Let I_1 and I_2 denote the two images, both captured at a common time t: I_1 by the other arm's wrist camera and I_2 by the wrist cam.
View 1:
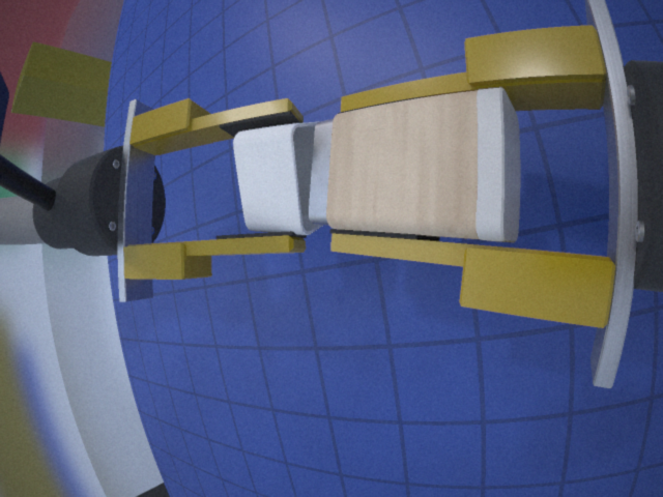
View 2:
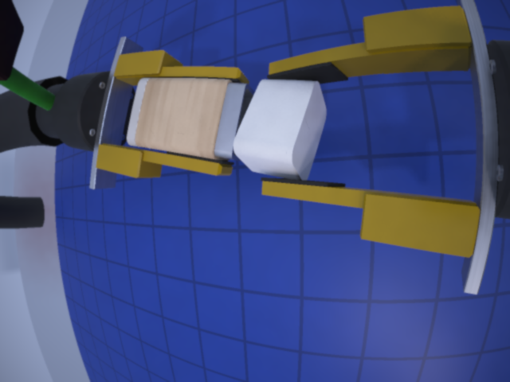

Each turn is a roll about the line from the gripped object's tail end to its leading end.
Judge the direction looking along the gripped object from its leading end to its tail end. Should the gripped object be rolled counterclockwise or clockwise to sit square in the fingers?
clockwise

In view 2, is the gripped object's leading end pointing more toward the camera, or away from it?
away

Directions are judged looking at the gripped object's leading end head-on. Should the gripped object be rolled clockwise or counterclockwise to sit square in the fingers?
clockwise

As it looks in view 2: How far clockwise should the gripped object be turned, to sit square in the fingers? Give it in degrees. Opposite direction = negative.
-22

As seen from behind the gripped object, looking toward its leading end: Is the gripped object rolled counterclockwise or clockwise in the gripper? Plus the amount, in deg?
22° clockwise
